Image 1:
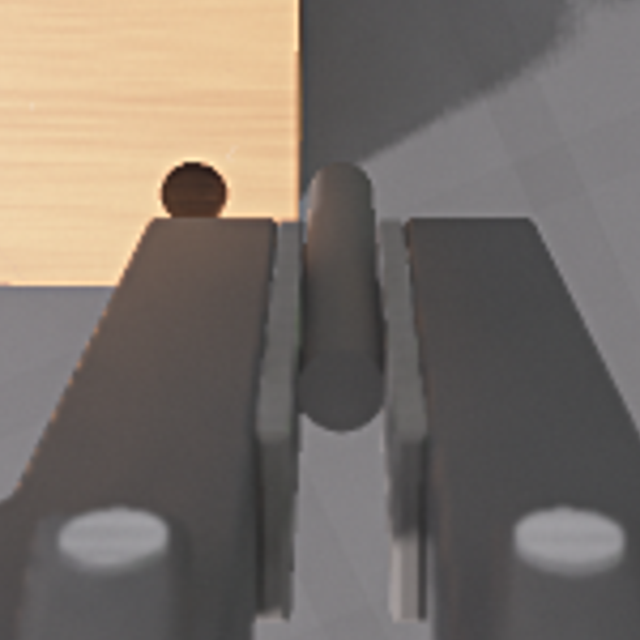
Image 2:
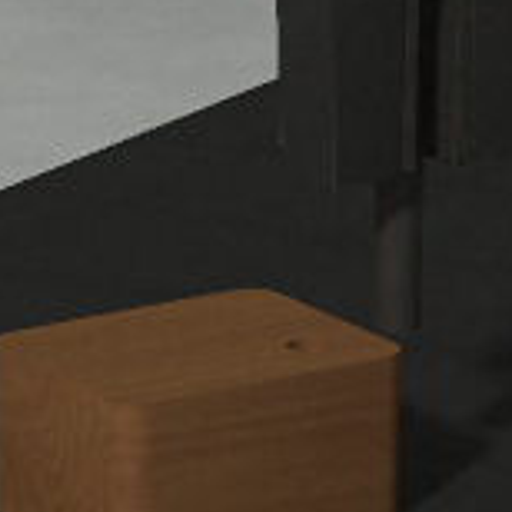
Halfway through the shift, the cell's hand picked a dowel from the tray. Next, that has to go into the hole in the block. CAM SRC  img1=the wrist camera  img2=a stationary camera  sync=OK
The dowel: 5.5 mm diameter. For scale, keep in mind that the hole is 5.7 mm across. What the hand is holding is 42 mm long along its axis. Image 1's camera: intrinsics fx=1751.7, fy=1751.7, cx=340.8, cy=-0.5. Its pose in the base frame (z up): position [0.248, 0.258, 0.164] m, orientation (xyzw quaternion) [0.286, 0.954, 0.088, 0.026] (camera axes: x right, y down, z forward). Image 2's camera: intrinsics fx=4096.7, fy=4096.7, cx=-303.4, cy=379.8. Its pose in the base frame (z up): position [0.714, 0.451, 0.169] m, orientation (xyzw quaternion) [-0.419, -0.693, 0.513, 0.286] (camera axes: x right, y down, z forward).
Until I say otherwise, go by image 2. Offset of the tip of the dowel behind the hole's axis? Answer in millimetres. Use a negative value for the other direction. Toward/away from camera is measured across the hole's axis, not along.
7.5

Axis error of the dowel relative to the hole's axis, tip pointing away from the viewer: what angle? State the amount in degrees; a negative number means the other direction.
0
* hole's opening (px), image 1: [194, 194]
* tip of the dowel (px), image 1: [341, 193]
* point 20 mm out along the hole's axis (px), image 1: [171, 273]
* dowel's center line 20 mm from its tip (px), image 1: [341, 272]
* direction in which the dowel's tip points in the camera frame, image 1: [0.00, -0.18, 0.98]
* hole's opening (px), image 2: [310, 345]
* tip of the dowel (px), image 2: [397, 326]
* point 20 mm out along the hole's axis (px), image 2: [313, 180]
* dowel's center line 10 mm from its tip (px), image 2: [398, 244]
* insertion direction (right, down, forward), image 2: [0.03, 0.95, 0.31]
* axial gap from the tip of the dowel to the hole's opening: 0.1 mm
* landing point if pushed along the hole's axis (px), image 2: [397, 327]
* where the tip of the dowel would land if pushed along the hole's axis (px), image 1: [341, 192]

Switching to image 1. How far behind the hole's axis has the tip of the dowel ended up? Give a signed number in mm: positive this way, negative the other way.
-1.9

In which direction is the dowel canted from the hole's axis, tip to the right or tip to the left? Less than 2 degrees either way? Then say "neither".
neither

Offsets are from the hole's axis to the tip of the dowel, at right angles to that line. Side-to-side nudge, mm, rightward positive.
-12.4 mm
